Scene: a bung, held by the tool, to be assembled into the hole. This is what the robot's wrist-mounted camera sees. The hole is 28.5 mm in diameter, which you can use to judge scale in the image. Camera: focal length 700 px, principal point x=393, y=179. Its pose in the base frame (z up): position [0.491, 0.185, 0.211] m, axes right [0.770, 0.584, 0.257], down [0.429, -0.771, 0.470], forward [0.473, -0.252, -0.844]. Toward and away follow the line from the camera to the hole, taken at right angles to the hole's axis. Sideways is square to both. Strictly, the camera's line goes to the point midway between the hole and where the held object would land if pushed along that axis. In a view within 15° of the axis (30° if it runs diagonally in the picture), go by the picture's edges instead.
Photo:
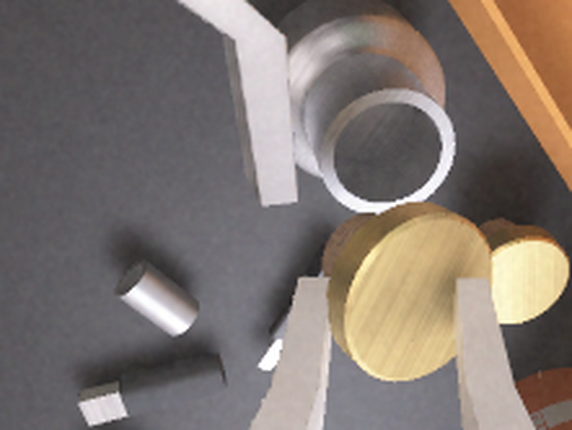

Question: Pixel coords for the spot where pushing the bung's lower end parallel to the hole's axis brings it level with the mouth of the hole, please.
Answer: x=350, y=223
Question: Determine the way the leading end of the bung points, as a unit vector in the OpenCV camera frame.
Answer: [-0.54, -0.27, 0.80]
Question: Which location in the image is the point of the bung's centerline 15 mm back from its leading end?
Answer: x=395, y=279
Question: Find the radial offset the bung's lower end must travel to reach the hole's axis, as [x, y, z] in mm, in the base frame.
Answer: [-2.9, 21.3, 0.0]
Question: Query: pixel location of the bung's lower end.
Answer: x=362, y=255
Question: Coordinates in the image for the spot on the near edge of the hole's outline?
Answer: x=368, y=108
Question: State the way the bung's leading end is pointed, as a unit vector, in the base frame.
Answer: [-0.16, -0.31, -0.94]
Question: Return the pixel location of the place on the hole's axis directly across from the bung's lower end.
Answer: x=404, y=182
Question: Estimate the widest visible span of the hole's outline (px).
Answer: 112
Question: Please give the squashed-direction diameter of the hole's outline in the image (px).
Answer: 97
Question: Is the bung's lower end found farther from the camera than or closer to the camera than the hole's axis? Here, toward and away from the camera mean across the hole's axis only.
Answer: Farther
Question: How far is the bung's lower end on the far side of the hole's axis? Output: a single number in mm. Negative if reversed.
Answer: 14
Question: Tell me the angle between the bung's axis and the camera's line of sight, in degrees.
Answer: 38.3
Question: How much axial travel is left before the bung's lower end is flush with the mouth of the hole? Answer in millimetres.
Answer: 15 mm
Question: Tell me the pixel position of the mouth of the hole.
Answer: x=388, y=154
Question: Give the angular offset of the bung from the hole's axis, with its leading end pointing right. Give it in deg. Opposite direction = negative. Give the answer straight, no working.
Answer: -20.0
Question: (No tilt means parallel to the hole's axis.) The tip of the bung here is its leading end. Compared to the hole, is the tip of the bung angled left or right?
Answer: Left.
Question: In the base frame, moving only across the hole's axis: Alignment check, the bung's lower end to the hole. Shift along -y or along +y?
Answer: +y
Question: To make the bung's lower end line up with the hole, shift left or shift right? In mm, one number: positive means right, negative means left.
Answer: 17
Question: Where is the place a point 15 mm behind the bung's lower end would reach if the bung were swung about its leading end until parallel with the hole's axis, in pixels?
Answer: x=377, y=292
